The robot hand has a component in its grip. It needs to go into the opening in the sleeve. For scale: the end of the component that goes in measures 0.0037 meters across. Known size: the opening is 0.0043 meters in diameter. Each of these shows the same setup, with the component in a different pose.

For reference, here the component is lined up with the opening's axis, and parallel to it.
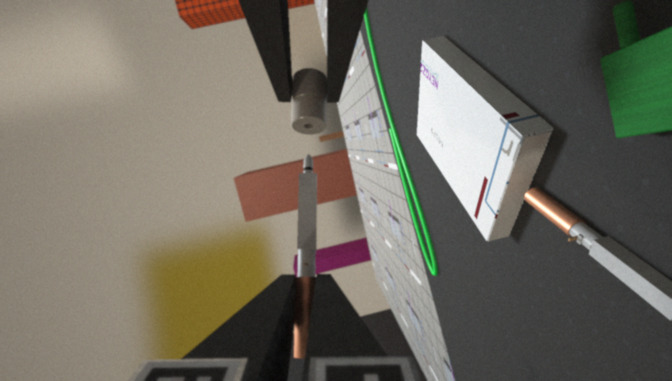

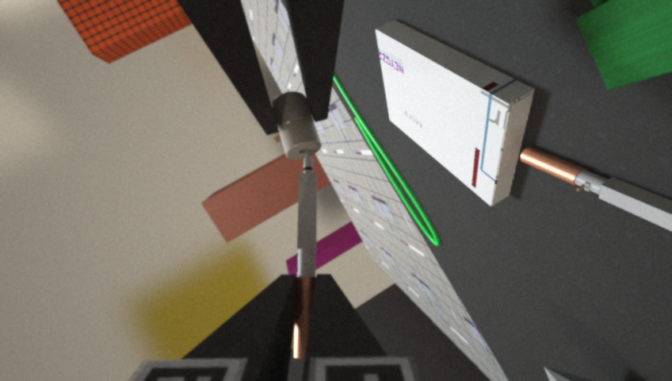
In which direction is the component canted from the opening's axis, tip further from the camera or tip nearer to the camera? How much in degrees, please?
2.6° further
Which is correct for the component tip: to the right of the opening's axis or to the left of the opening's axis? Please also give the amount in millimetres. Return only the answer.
1.2 mm right
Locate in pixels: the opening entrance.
(304, 151)

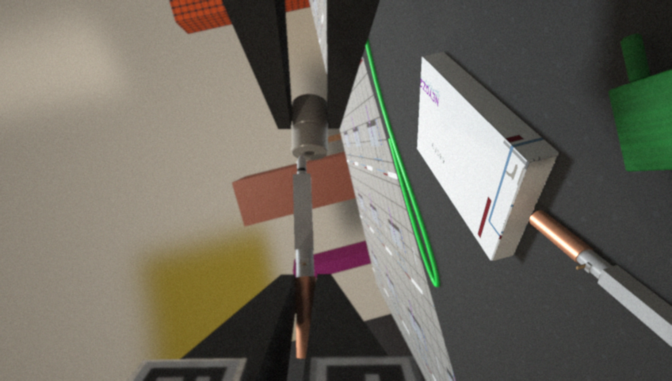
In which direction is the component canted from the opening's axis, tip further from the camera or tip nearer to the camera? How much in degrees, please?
0.9° further
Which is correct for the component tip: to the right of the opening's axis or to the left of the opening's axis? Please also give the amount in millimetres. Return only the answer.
3.4 mm left
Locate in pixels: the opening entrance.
(309, 153)

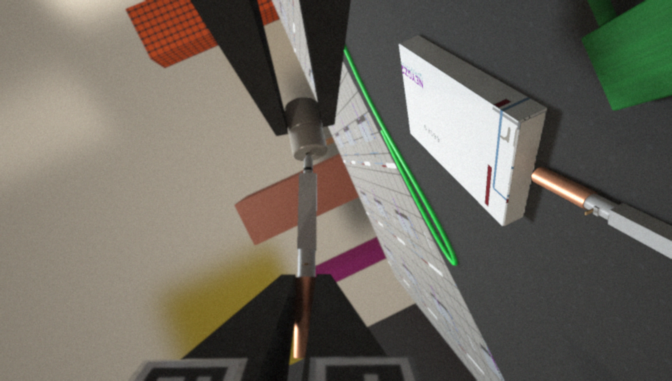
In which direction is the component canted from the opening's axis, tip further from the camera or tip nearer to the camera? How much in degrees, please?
1.2° nearer
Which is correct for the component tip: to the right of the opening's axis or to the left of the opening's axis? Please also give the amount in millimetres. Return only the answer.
0.9 mm left
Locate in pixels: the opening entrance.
(310, 153)

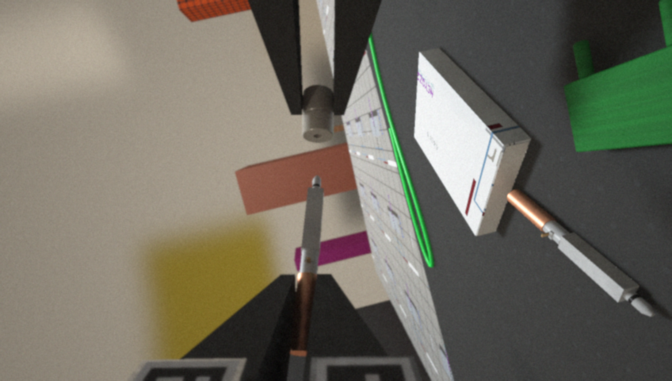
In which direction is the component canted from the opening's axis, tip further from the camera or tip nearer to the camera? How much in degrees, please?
20.9° further
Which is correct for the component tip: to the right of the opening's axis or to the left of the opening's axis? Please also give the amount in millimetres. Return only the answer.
0.1 mm left
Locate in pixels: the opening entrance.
(317, 136)

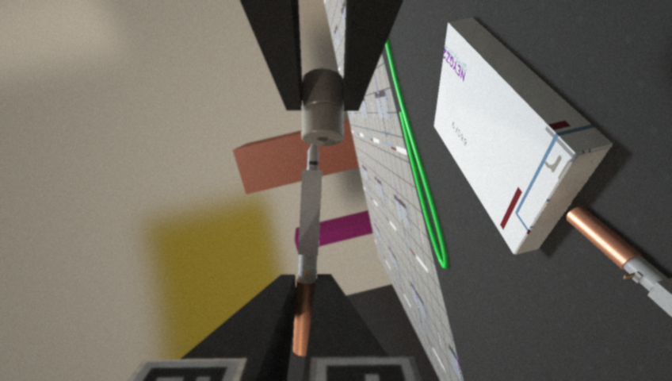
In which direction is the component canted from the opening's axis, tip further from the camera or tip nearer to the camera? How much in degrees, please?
16.9° nearer
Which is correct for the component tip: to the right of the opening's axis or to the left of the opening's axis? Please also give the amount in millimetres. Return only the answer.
3.1 mm left
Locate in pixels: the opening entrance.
(322, 139)

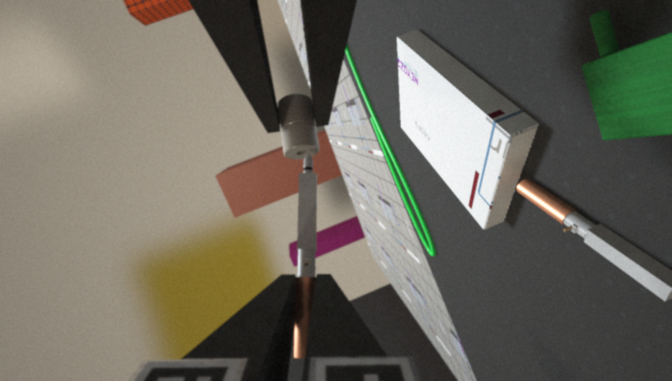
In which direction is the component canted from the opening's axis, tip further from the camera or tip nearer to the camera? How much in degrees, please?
3.3° further
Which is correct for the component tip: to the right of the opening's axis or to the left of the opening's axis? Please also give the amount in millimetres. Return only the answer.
2.6 mm right
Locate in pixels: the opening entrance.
(301, 153)

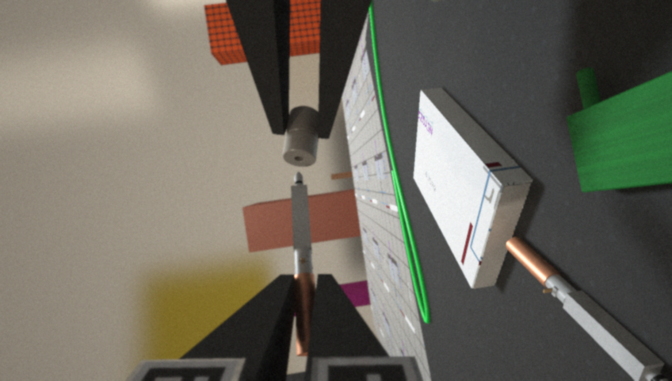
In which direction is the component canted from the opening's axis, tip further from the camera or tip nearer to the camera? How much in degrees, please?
11.6° further
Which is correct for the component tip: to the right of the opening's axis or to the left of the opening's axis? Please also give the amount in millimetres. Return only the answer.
0.6 mm right
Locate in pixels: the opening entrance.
(299, 159)
